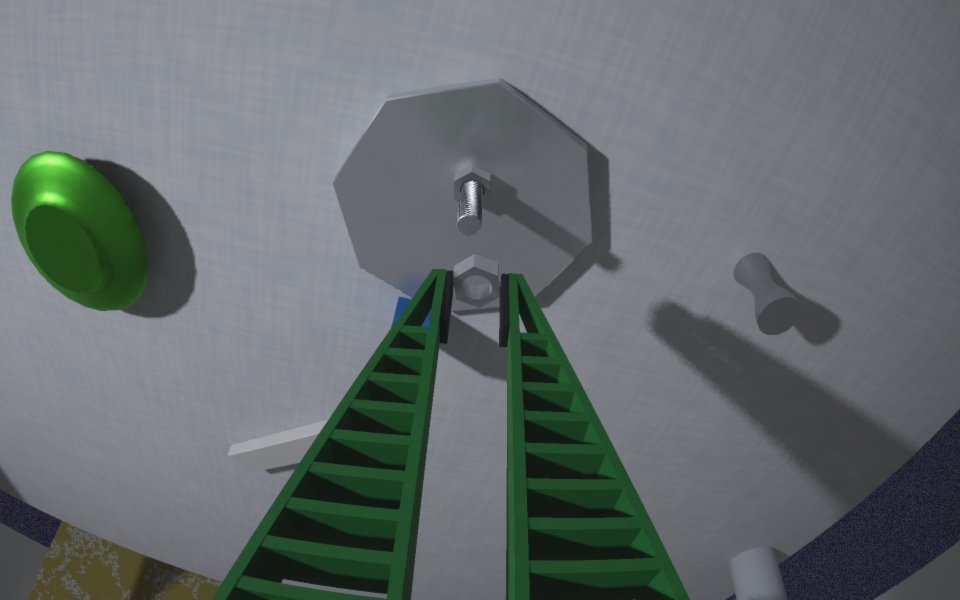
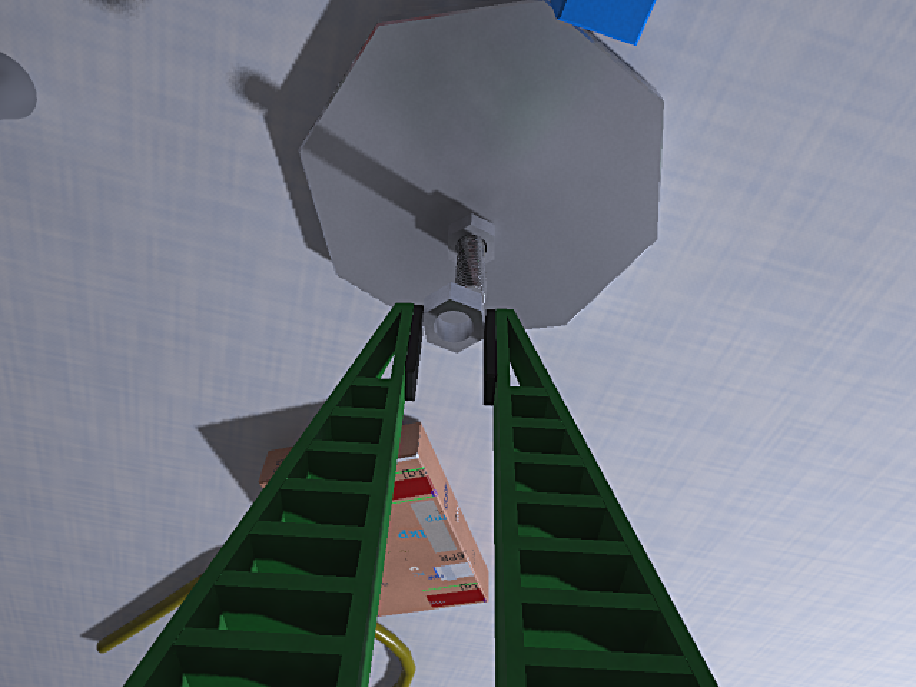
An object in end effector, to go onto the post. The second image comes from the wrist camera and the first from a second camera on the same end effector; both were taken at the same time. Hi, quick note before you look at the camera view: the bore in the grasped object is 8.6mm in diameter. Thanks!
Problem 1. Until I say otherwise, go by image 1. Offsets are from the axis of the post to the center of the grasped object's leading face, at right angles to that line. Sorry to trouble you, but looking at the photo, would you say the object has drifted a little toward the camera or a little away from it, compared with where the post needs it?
away
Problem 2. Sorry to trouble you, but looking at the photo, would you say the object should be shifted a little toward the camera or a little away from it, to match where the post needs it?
toward
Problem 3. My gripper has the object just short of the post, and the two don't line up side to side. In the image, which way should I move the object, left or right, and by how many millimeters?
Left, 3.9 mm
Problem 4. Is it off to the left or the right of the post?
right
